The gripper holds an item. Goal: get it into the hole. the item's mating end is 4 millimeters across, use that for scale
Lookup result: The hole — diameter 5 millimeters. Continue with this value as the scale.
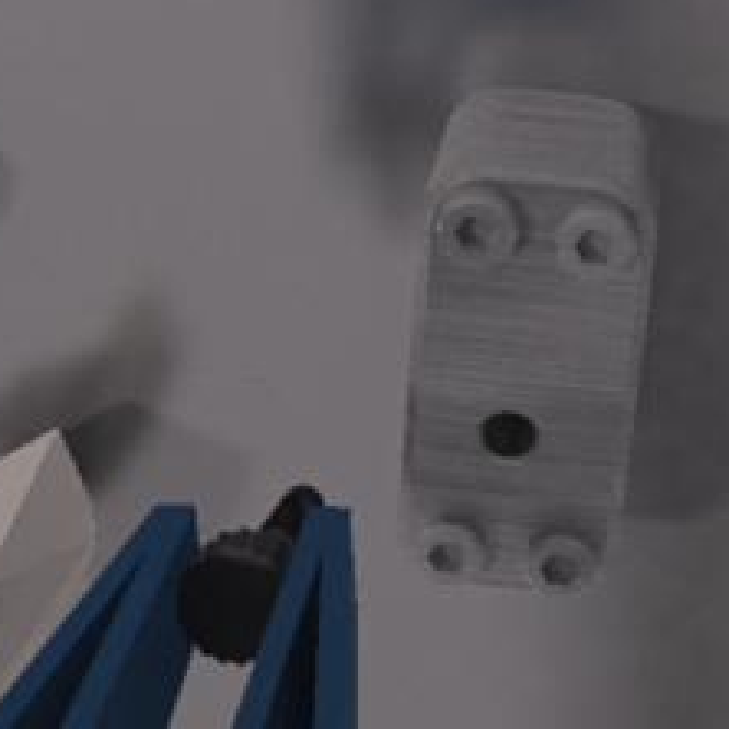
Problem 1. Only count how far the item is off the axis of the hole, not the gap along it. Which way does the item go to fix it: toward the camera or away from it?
Toward the camera, 4.7 mm.
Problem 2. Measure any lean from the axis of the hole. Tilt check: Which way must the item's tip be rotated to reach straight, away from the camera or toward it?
The tip must be rotated 13° toward the camera.
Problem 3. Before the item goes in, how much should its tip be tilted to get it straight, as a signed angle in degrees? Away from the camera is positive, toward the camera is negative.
-13°
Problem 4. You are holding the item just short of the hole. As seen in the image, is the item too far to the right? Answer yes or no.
No
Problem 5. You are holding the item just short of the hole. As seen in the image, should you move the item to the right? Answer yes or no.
Yes
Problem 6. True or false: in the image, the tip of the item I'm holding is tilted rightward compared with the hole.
True
